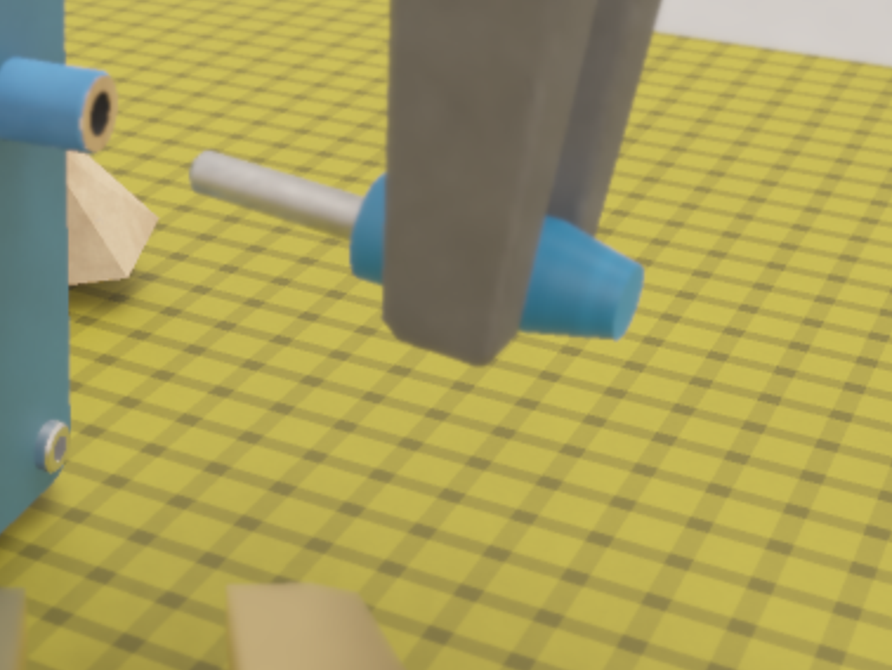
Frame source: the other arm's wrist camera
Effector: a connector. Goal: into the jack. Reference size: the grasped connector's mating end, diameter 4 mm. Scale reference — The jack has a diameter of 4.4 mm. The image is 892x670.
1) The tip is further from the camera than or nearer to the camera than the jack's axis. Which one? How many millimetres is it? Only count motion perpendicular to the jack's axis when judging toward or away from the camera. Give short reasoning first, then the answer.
Tip at (197, 170), jack at (99, 113)
Gap along the axis ≈ 11.6 mm
Pushed straight in, it lands at (83, 150)
Its miss has a component of 10.0 px nearer to the camera
Scale that way ≈ 4.72 px/mm
Offset = 10.0 / 4.72 = 2.1 mm
=> 2.1 mm nearer
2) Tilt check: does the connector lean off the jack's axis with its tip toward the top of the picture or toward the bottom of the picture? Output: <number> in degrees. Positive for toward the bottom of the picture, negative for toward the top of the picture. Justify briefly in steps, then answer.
Tip at (197, 170)
30 mm back along its center line: (507, 265)
If it were straight, that would be at (526, 228)
The difference has a component of 39.0 px toward the bottom of the picture
At about 12.19 px/mm, that's 39.0 / 12.19 = 3.2 mm
Its tail end leans asin(3.2 / 30) = 6° that way, so its tip points toward the top of the picture
=> -6
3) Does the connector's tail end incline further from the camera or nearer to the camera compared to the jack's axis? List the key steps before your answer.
If it were straight, the connector would be seen about 68° from end-on
It's seen about 62° from end-on
Its tail end leans 68 - 62 = 6° nearer to the camera, so its tip points further from the camera
=> Nearer
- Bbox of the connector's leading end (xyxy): [188, 155, 205, 185]
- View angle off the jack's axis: 64 degrees
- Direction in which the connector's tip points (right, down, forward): [-0.82, -0.30, 0.49]
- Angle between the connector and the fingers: 90 degrees
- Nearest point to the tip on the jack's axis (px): (212, 132)
